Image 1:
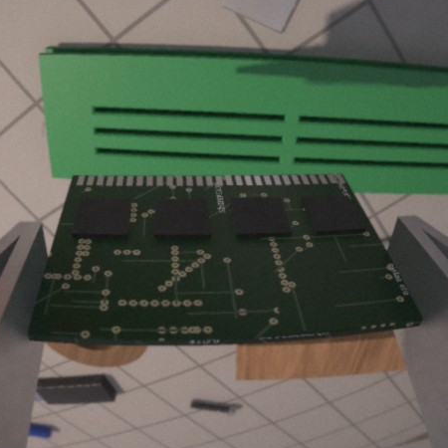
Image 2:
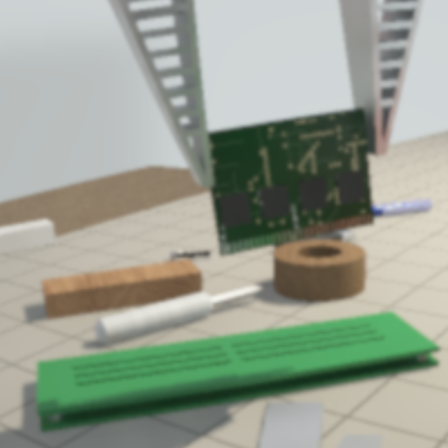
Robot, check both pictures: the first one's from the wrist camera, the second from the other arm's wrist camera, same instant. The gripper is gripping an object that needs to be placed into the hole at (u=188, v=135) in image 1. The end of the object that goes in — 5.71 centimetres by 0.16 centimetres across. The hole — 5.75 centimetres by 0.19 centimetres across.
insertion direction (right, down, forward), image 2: [-0.01, 0.95, 0.32]
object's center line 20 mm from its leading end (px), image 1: (220, 239)
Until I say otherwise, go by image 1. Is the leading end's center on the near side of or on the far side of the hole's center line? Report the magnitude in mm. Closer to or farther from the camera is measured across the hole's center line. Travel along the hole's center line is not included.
13 mm to the near side
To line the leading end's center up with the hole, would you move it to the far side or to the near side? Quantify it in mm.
13 mm to the far side
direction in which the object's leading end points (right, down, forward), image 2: [0.09, 0.93, 0.36]
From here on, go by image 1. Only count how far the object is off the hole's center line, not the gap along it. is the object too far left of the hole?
no
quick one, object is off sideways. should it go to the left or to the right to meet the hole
to the left
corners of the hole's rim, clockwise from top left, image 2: (237, 351), (373, 330), (375, 331), (238, 353)
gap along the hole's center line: 45 mm
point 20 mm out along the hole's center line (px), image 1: (183, 169)
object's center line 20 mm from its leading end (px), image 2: (292, 183)
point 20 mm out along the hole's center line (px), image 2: (307, 292)
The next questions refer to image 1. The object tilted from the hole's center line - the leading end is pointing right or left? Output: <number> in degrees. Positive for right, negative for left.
-6
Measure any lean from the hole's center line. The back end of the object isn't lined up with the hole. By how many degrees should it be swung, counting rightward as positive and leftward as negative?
-6°
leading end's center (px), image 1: (211, 178)
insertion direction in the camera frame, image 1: [0.10, -0.44, 0.89]
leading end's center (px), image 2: (299, 239)
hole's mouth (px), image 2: (308, 341)
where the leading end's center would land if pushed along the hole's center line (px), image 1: (213, 96)
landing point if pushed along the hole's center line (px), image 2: (302, 356)
